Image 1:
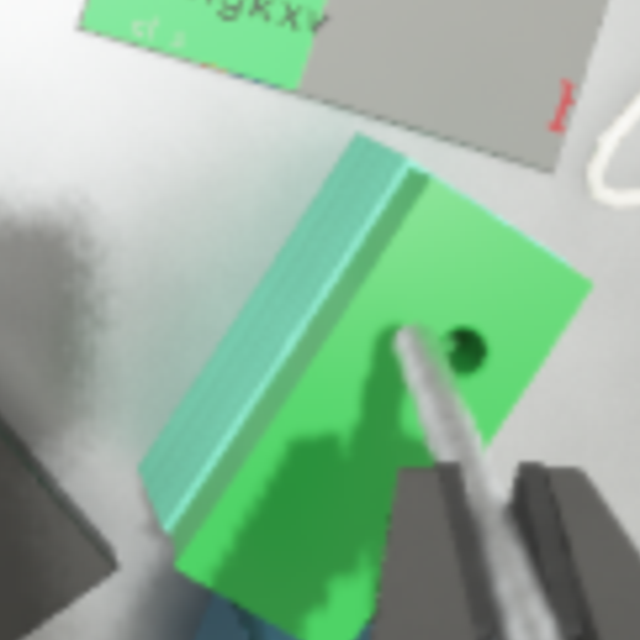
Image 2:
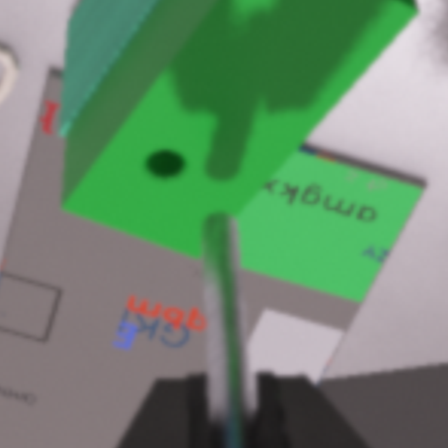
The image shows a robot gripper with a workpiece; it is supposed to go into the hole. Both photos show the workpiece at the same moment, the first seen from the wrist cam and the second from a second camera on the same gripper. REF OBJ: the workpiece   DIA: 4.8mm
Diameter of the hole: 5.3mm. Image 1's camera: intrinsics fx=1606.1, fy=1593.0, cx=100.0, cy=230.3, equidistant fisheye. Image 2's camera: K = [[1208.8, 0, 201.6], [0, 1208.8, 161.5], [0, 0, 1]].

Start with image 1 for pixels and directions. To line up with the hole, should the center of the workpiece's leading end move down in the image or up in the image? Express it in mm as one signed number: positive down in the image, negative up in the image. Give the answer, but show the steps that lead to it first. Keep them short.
Tip at (416, 344), hole at (463, 352)
Gap along the axis ≈ 8.9 mm
Pushed straight in, it lands at (402, 329)
Its miss has a component of 23.6 px up in the image
Scale that way ≈ 8.94 px/mm
Offset = 23.6 / 8.94 = 2.6 mm
=> 2.6

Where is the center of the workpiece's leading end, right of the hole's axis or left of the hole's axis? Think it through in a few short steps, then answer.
Tip at (416, 344), hole at (463, 352)
Gap along the axis ≈ 8.9 mm
Pushed straight in, it lands at (402, 329)
Its miss has a component of 61.3 px left
Scale that way ≈ 8.95 px/mm
Offset = 61.3 / 8.95 = 6.8 mm
=> left

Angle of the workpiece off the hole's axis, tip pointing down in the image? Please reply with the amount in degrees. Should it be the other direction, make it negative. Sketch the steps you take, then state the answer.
Tip at (416, 344)
50 mm back along its center line: (514, 603)
If it were straight, that would be at (527, 467)
The difference has a component of 140.9 px down in the image
At about 12.69 px/mm, that's 140.9 / 12.69 = 11.1 mm
Its tail end leans asin(11.1 / 50) = 13° that way, so its tip points up in the image
=> -13
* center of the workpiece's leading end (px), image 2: (219, 227)
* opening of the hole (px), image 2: (165, 166)
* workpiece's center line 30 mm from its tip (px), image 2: (229, 386)
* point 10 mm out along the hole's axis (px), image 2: (166, 221)
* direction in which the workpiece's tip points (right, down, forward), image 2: [-0.03, -0.53, 0.85]
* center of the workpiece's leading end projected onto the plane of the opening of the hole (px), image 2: (216, 178)

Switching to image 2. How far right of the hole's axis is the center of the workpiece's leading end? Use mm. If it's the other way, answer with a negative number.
6.9
